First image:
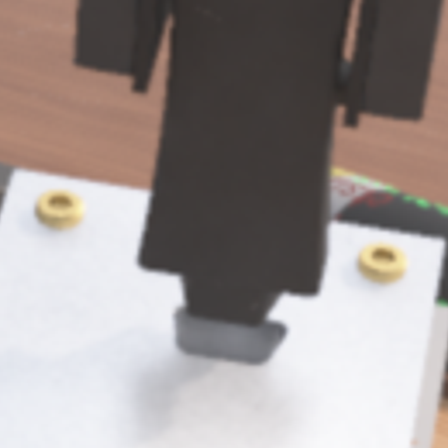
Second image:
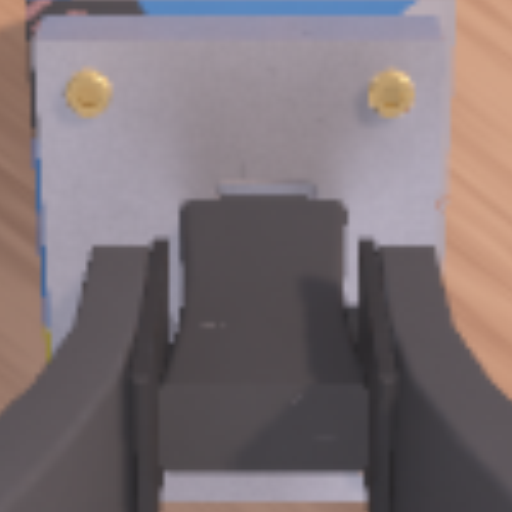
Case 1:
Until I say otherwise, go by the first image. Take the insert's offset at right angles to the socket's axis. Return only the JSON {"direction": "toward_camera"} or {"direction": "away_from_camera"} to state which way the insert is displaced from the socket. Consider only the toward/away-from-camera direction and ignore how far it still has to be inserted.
{"direction": "away_from_camera"}
